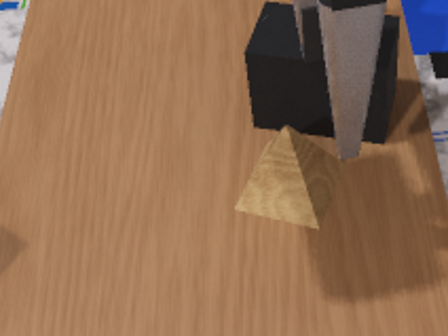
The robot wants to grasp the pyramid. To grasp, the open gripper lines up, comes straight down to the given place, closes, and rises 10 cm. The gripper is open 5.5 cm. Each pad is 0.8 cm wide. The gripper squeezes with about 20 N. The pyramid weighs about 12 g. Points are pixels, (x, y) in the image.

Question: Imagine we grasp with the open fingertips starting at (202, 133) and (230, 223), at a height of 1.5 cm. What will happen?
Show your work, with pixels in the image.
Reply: Way in: clear.
Between the pads: nothing. They close 1.1 cm to the side of it.
Answer: The fingers miss it, and close on air.
